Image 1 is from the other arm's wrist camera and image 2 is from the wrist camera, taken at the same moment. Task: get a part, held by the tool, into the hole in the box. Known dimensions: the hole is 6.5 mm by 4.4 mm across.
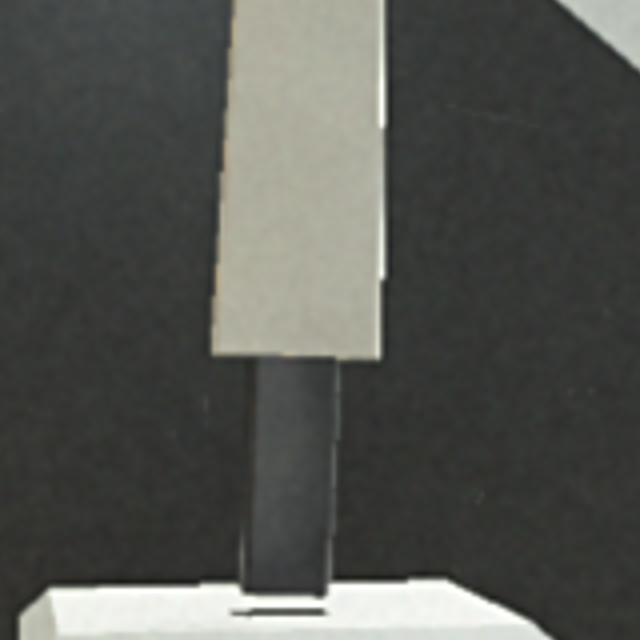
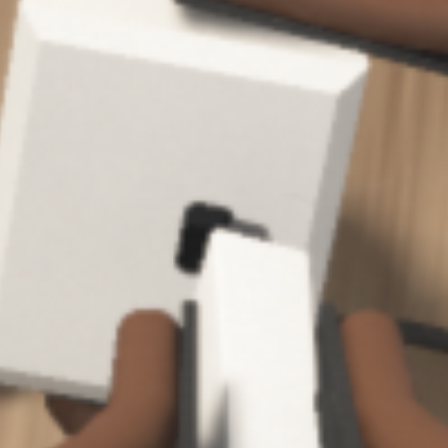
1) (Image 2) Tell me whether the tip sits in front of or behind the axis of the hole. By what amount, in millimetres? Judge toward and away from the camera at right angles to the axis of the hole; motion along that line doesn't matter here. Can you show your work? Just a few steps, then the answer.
Image 2: tip at [242, 253], hole at [204, 240]
Image 1: tip at [283, 595], hole at [279, 612]
Let g be the gap along the axis, d the offset away from image 2's camera, and s the offset to the right in image 2
s ≈ 3.2 mm
In image 2 it looks 1.0 mm out along the axis: 0.29 g + 0.96 d - 0.03 s = 1.0
In image 1 it looks 1.1 mm out along the axis: 0.99 g - 0.04 d - 0.11 s = 1.1
Solving: g = 1.5 mm, d = 0.7 mm
Answer: Behind, 0.7 mm

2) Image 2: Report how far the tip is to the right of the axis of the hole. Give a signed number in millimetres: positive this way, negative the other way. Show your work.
Tip at [242, 253], hole at [204, 240]
Gap along the axis ≈ 1.5 mm
Pushed straight in, it lands at [242, 248]
Its miss has a component of 37.5 px to the right
Scale that way ≈ 11.83 px/mm
Offset = 37.5 / 11.83 = 3.2 mm
Answer: 3.2

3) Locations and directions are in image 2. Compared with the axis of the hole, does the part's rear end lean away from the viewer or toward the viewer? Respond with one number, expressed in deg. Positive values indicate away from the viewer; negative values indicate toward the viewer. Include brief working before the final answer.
If it were straight, the part would be seen about 17° from end-on
It's seen about 15° from end-on
Its rear end leans 17 - 15 = 2° toward the viewer, so its tip points away from the viewer
Answer: -2

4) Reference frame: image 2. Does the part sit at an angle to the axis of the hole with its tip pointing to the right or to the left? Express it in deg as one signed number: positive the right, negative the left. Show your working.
Tip at [242, 253]
30 mm back along its center line: [248, 359]
If it were straight, that would be at [245, 377]
The difference has a component of 3.7 px to the right
At about 14.0 px/mm, that's 3.7 / 14.0 = 0.3 mm
Its rear end leans asin(0.3 / 30) = 1° that way, so its tip points to the left
Answer: -1
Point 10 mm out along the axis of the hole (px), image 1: [278, 458]
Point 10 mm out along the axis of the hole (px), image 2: [203, 276]
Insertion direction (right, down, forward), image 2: [0.00, -0.30, 0.95]
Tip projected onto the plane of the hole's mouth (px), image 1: [284, 618]

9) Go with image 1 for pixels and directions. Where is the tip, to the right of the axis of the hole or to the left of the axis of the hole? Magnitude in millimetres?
Right, 0.3 mm
